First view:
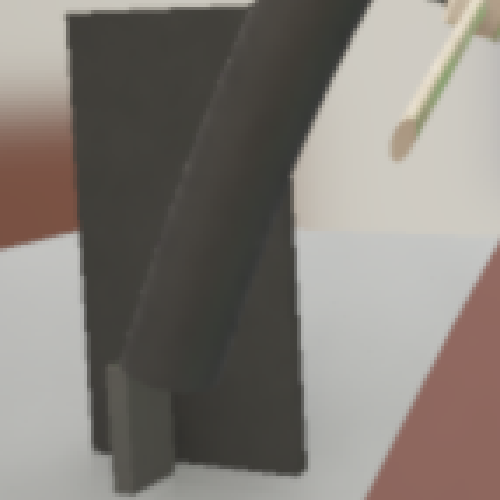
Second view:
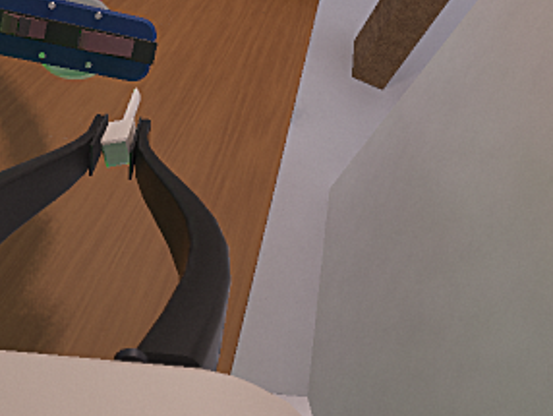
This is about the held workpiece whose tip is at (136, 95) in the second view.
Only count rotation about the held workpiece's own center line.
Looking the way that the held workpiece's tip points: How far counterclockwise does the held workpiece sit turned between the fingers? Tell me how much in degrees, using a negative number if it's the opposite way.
+16

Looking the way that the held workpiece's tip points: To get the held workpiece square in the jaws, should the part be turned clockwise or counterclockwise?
clockwise

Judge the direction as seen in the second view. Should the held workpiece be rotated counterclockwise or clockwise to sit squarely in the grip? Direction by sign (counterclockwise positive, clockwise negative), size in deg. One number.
-16

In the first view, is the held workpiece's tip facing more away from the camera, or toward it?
toward

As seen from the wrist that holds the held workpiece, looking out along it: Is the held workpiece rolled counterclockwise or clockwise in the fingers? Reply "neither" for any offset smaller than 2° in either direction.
counterclockwise
